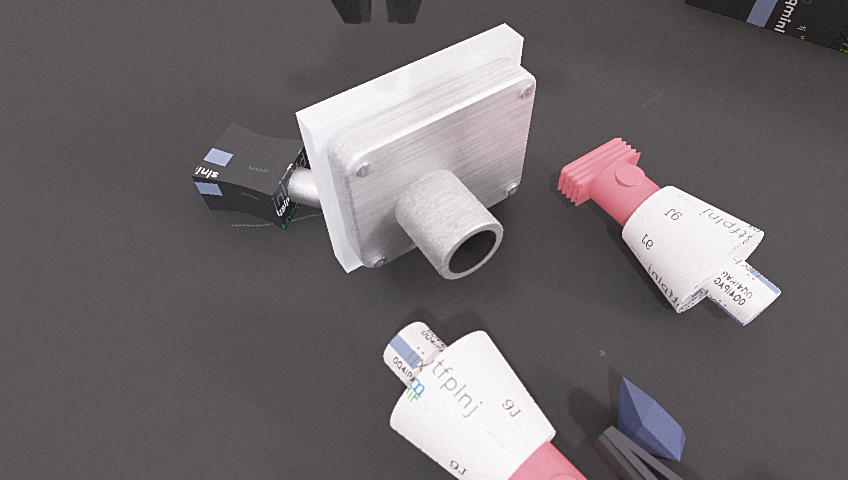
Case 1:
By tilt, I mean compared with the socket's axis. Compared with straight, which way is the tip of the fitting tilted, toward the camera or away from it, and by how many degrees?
Toward the camera, 3°
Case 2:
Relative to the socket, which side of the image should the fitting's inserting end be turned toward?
Right
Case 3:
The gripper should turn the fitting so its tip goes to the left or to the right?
So the tip goes to the right.
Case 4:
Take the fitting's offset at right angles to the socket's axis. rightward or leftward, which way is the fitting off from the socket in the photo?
leftward
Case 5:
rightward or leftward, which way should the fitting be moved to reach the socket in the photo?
rightward
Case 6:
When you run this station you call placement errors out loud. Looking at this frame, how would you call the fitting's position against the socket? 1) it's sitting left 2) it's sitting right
1
